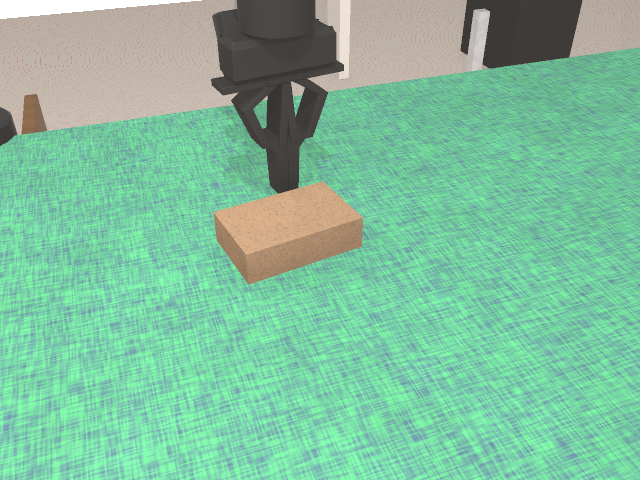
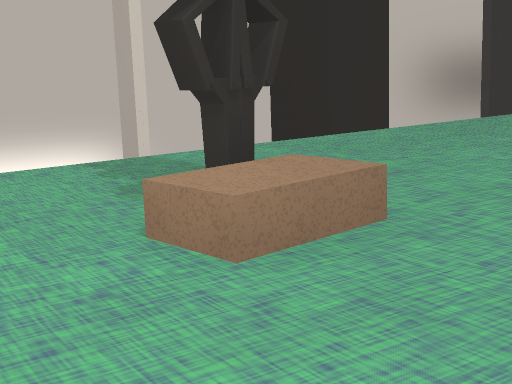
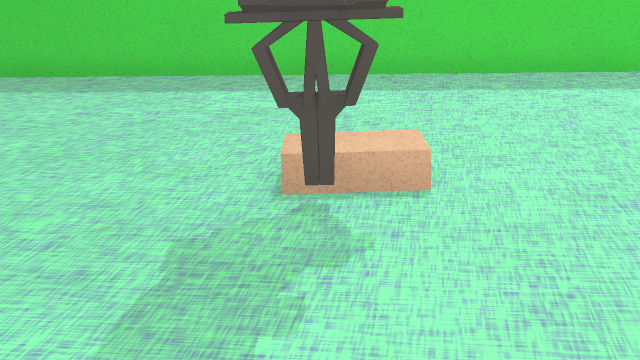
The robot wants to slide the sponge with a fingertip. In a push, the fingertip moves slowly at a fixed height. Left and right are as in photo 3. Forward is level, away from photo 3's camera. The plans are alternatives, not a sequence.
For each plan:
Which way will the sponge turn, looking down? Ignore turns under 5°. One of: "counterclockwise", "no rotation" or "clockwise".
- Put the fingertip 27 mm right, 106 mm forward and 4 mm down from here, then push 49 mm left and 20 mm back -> counterclockwise
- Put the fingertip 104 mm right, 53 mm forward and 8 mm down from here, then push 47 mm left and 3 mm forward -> no rotation
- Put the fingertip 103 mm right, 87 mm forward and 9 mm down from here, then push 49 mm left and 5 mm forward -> counterclockwise
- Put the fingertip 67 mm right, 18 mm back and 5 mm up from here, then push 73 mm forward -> counterclockwise
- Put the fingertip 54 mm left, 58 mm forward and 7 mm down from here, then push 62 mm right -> no rotation
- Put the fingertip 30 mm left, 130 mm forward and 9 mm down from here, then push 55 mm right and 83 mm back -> counterclockwise
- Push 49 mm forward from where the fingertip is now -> clockwise
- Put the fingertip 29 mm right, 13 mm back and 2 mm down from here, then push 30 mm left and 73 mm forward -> clockwise
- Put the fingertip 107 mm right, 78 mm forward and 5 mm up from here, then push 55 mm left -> counterclockwise
